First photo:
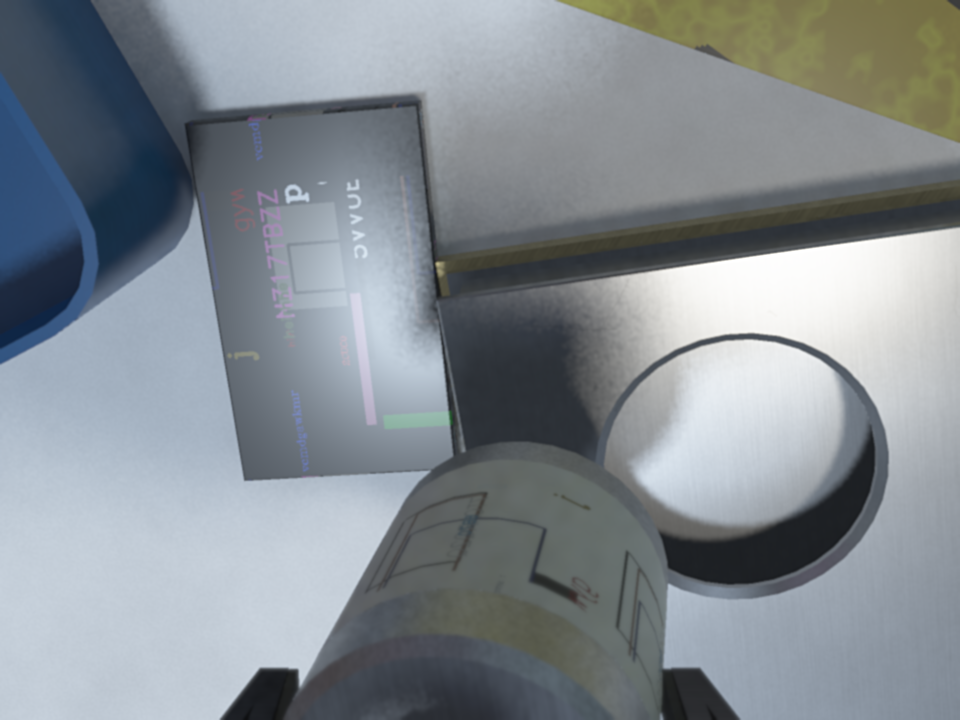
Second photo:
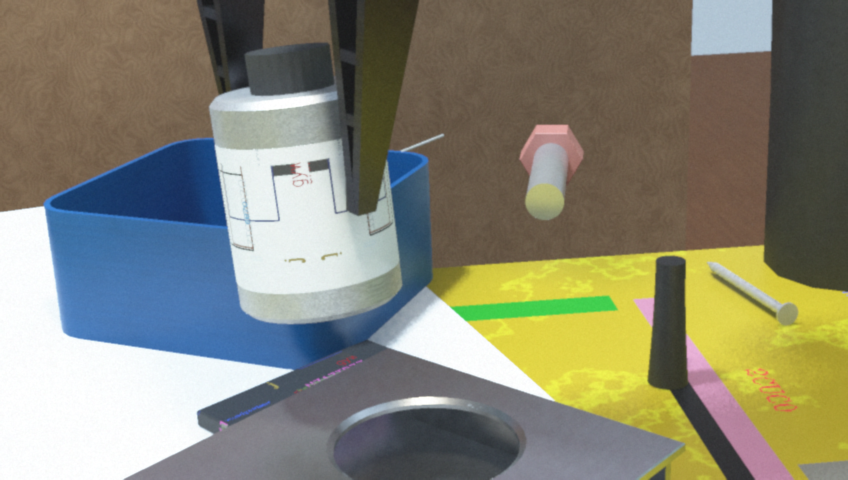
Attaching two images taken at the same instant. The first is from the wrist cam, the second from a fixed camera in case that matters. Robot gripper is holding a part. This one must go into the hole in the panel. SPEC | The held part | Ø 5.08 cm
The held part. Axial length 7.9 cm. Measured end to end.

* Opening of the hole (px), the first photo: (740, 471)
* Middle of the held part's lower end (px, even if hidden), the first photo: (527, 566)
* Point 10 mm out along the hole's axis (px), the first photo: (747, 491)
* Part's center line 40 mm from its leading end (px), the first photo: (489, 694)
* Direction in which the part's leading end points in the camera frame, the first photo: [0.18, -0.32, 0.93]
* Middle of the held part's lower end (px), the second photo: (322, 299)
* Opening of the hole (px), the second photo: (426, 441)
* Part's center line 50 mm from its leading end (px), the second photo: (300, 142)
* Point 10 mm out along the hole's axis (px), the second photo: (425, 411)
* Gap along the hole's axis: 35.2 mm
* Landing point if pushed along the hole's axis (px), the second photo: (329, 400)
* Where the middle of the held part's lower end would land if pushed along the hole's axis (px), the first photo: (532, 486)

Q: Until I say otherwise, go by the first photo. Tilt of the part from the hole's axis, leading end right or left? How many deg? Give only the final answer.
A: Right, 6°

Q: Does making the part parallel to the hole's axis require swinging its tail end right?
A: Yes
